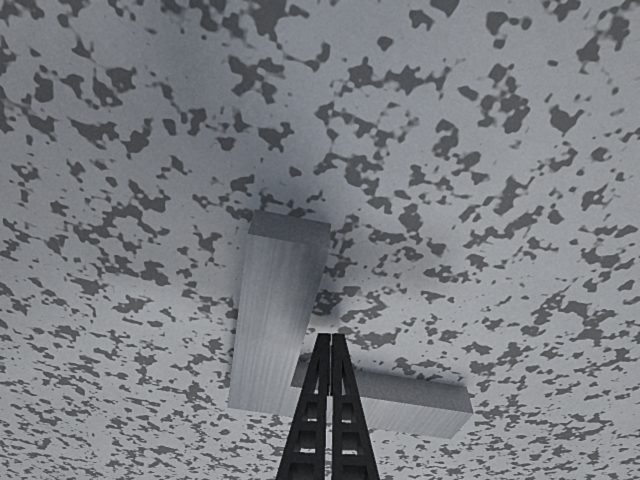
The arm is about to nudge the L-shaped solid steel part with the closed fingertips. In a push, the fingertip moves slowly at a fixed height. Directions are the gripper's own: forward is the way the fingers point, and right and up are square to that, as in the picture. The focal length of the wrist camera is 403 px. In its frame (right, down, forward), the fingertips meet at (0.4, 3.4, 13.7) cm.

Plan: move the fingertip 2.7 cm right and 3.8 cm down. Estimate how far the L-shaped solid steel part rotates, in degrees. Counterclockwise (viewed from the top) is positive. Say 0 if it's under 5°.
-8
